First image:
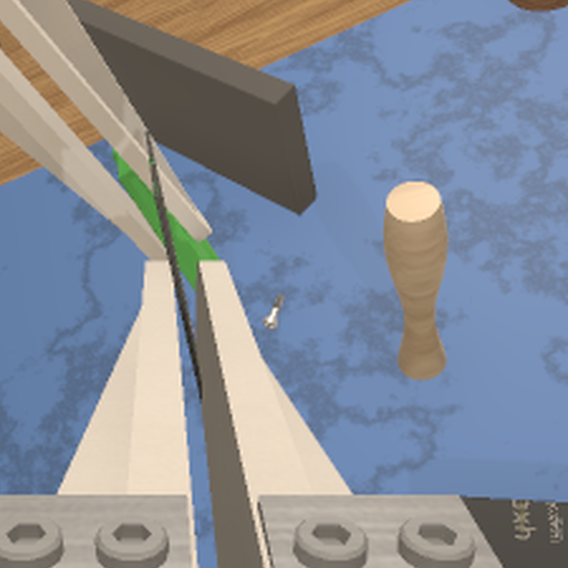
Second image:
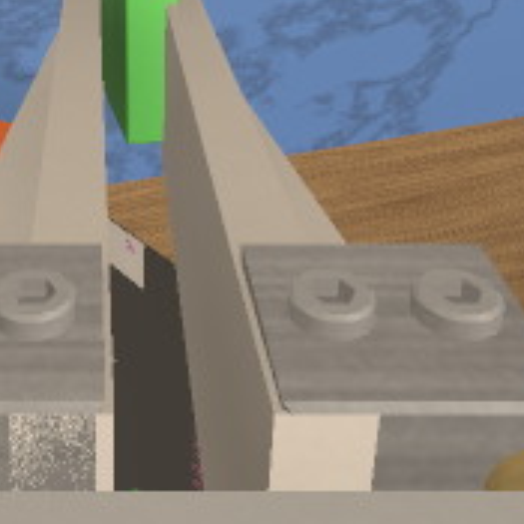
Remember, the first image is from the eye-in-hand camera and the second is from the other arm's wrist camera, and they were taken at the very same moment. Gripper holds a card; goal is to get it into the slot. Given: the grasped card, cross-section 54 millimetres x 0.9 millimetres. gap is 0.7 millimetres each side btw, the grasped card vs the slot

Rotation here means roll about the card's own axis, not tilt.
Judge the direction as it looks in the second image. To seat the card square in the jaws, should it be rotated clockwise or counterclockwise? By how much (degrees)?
Counterclockwise, 13 degrees
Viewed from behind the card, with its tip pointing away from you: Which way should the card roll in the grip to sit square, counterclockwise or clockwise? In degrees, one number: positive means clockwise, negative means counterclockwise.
13
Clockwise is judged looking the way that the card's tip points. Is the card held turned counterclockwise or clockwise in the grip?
Counterclockwise
